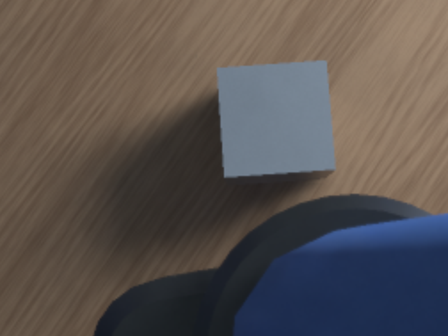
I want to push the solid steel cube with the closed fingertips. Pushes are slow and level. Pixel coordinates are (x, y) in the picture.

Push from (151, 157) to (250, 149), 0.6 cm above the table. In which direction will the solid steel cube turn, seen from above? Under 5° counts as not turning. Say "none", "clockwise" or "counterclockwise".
counterclockwise
